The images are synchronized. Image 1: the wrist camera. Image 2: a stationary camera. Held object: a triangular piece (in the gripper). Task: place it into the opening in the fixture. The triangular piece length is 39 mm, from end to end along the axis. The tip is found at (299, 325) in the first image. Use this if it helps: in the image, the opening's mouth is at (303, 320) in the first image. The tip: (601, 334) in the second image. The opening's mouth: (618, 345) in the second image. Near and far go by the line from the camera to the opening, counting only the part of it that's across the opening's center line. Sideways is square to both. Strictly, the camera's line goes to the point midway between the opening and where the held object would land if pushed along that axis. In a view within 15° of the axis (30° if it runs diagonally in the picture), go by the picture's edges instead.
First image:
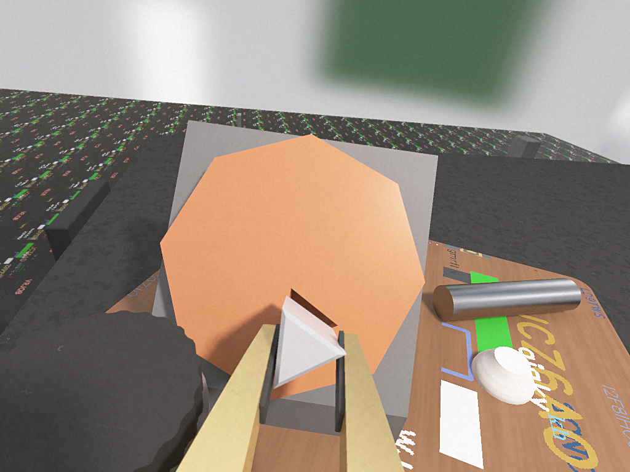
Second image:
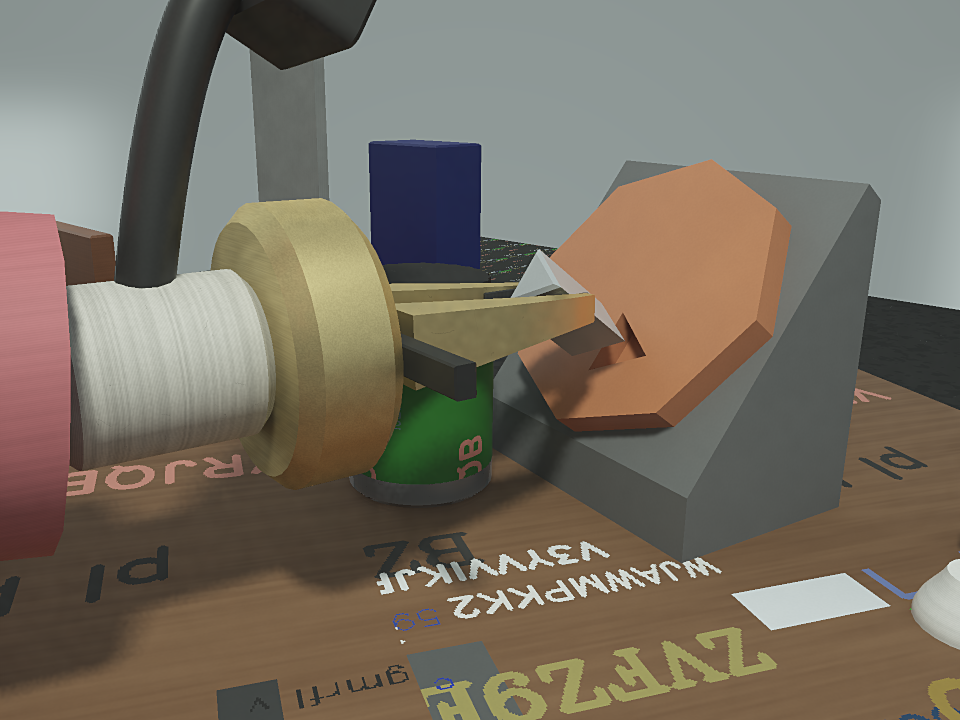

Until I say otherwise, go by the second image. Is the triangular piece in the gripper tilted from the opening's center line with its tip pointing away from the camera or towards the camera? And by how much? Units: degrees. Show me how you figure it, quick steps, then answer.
If it were straight, the triangular piece would be seen about 49° from end-on
It's seen about 46° from end-on
Its tail end leans 49 - 46 = 3° towards the camera, so its tip points away from the camera
Answer: 3° away
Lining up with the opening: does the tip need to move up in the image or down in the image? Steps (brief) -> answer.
Tip at (601, 334), opening at (618, 345)
Gap along the axis ≈ 8.6 mm
Pushed straight in, it lands at (615, 346)
Its miss has a component of 2.4 px down in the image
Scale that way ≈ 2.89 px/mm
Offset = 2.4 / 2.89 = 0.8 mm
Answer: up
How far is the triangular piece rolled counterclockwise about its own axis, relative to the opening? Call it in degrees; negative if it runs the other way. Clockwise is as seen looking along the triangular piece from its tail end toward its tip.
3
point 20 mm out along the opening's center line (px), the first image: (301, 329)
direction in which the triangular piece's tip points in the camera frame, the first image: [-0.05, 0.08, 1.00]
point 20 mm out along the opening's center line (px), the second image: (583, 317)
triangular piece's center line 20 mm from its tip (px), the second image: (567, 306)
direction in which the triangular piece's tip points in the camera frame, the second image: [0.65, 0.45, 0.62]
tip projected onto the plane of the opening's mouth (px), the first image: (300, 321)
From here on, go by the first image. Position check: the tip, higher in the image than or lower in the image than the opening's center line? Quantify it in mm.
0.4 mm lower
